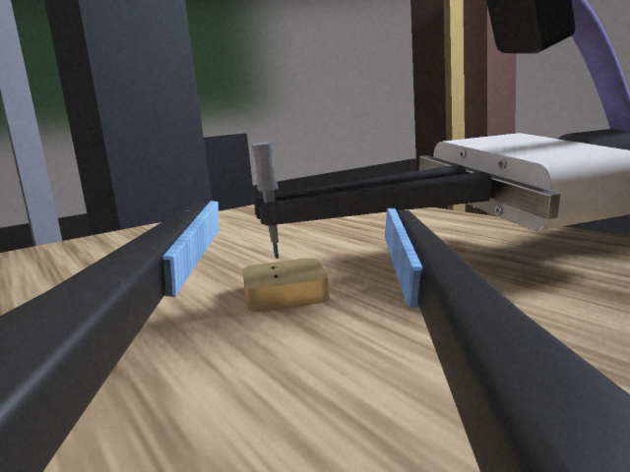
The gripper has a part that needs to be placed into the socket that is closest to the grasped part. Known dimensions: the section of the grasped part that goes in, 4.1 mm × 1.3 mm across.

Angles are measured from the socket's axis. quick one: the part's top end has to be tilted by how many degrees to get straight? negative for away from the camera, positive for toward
-3°

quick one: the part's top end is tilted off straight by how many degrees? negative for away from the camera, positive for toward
+3°

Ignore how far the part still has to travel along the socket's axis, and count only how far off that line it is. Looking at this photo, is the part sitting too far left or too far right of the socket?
It's sitting too far right.

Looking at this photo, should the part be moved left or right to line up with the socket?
It should be moved left.
